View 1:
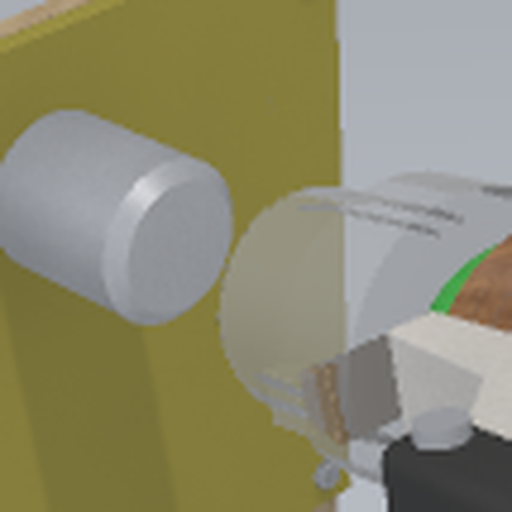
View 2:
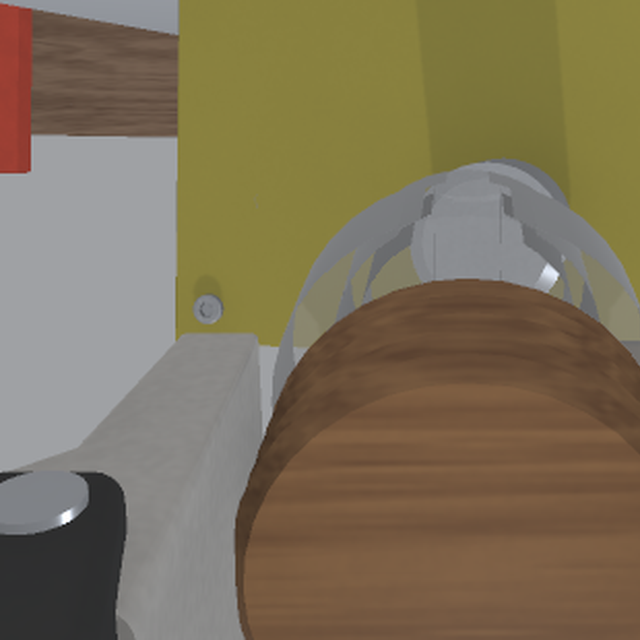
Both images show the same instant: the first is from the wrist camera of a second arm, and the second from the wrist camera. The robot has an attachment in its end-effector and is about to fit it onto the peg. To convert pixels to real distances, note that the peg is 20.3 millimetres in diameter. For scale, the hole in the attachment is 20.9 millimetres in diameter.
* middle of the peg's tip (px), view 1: (180, 248)

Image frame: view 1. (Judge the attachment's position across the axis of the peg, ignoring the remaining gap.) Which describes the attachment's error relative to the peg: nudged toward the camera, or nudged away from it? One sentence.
It's nudged toward the camera.

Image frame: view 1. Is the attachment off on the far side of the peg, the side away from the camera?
No
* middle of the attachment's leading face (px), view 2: (467, 281)
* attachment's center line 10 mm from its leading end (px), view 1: (367, 315)
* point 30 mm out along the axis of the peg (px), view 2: (452, 272)

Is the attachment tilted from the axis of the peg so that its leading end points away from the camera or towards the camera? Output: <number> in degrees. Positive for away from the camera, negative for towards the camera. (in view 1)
14

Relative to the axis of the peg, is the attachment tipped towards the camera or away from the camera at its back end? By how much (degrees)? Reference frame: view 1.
14 deg towards
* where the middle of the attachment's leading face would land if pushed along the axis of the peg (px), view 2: (490, 257)
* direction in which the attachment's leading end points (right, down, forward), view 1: [-0.48, -0.28, 0.83]

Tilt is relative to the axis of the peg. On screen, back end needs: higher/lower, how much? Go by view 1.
Lower, 5°

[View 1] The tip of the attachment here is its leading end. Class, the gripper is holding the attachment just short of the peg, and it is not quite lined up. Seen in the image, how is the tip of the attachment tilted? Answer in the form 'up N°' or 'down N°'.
down 5°
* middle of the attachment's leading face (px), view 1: (312, 299)
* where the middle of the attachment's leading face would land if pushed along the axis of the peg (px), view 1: (175, 236)
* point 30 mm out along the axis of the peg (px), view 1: (364, 333)
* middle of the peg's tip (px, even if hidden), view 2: (485, 242)
